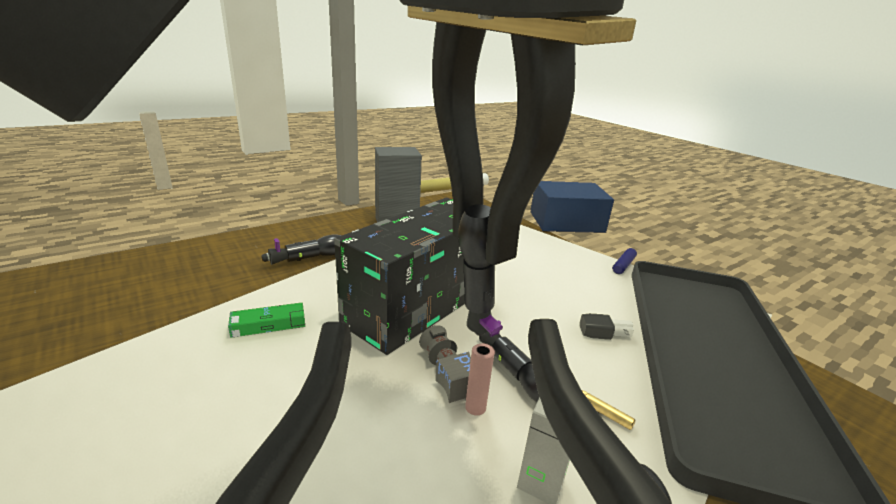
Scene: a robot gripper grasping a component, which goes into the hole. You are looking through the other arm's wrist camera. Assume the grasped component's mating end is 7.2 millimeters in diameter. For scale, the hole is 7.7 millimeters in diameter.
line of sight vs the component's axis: 44°
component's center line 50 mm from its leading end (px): [479, 257]
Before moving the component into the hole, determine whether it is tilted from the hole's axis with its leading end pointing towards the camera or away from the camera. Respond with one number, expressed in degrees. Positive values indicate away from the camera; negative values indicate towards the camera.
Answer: 9
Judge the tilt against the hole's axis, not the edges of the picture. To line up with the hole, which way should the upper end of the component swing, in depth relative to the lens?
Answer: Away from the lens
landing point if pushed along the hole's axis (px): [478, 347]
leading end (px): [480, 332]
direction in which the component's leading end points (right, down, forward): [0.06, 0.81, 0.58]
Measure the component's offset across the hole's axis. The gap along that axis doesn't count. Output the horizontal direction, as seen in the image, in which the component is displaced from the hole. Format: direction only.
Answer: left
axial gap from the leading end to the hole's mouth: 10.4 mm
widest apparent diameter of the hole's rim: 14 px
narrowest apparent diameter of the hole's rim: 9 px
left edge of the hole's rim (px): [476, 349]
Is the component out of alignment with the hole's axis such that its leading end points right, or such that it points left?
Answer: right
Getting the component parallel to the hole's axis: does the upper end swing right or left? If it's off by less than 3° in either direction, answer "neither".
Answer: right
